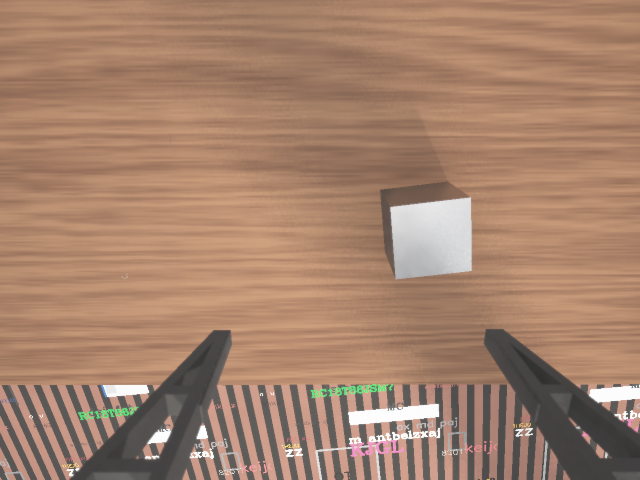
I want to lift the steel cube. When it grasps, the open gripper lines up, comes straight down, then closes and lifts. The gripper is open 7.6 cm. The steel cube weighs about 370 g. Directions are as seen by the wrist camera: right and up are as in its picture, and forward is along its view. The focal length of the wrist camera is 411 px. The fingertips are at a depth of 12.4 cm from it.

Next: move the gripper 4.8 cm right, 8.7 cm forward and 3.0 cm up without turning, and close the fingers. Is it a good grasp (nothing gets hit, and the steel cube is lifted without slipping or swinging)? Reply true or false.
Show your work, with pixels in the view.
Open fingertips: (361, 238) and (510, 237)
Their height above the table: 1.7 cm
Way in: clear.
The fingers overlap it by 1.9 cm from their tips.
Width at the pads: 3.6 cm
Once gripped, the pads press on it about 5° from head-on.
Weight: about 370 g
Center of mass: (423, 228), 0.6 cm horizontally from the middle of where it's gripped
The pads can hold that.
Answer: true

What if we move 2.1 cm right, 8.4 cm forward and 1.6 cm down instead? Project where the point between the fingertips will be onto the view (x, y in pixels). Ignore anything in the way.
(383, 329)

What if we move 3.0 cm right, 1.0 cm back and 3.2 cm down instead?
(470, 461)

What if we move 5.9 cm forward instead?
(345, 305)

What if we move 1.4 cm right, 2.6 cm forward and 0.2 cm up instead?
(390, 313)
